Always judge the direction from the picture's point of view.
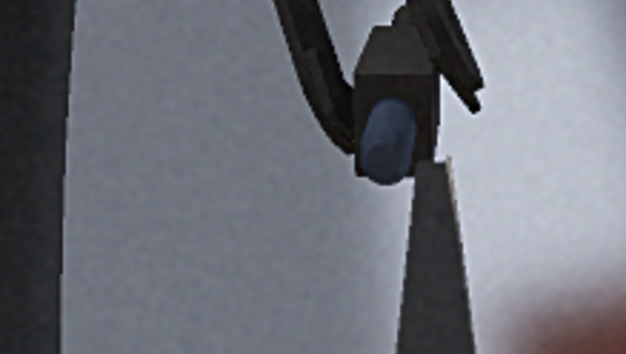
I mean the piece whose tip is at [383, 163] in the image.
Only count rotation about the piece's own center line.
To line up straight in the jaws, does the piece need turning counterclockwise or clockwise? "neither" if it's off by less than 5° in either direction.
counterclockwise
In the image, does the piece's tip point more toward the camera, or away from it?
toward
